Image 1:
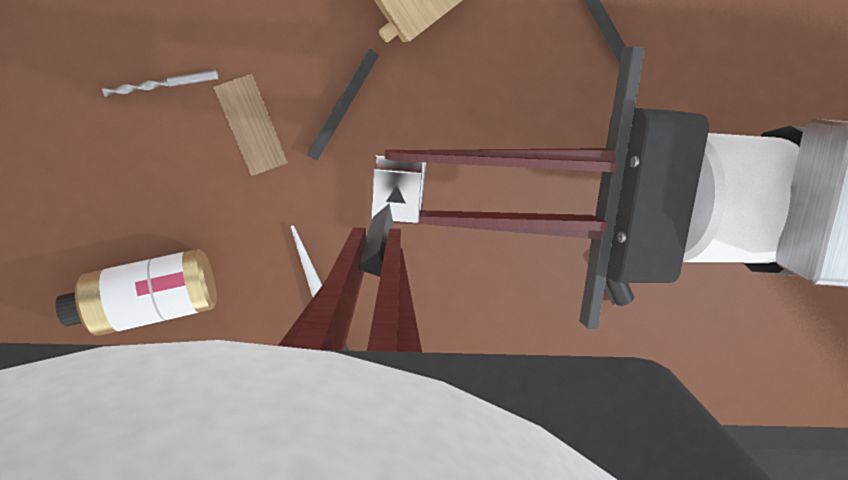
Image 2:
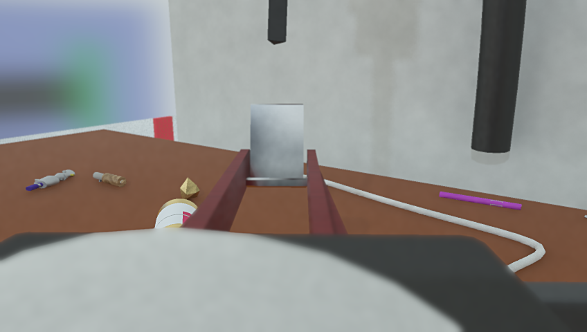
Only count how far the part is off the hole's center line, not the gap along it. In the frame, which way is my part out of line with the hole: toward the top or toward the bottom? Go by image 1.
bottom
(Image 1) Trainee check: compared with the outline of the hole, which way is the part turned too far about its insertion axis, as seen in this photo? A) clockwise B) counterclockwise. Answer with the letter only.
A
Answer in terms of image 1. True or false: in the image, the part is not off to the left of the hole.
False
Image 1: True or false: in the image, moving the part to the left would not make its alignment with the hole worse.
False
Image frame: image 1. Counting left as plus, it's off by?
3 mm
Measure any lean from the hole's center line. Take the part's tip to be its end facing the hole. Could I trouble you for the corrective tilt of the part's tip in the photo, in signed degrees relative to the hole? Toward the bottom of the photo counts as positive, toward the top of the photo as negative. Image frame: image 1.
-2°
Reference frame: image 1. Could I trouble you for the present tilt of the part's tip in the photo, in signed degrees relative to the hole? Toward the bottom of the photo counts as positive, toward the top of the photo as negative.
+2°
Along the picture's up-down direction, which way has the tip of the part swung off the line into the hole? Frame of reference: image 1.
Downward
